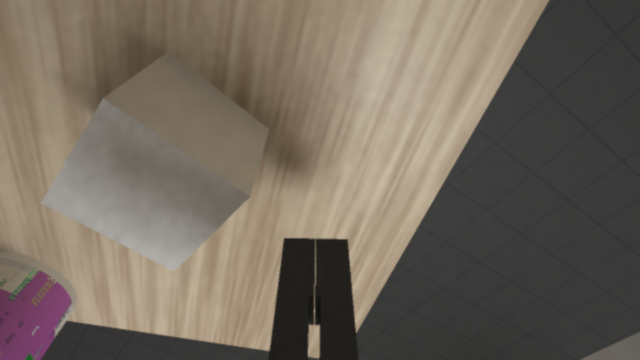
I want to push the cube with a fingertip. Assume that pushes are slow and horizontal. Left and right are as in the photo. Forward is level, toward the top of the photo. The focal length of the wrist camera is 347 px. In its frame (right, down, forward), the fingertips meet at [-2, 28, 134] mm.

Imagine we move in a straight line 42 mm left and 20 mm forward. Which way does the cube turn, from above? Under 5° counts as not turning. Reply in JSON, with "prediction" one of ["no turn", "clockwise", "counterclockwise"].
{"prediction": "no turn"}

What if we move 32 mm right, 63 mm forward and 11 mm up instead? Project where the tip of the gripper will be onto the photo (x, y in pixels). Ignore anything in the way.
[436, 113]

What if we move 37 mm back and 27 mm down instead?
[316, 264]

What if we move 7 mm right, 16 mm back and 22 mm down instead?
[331, 243]

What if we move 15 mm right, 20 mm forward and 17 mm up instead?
[361, 247]

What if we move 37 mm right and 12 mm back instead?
[405, 274]
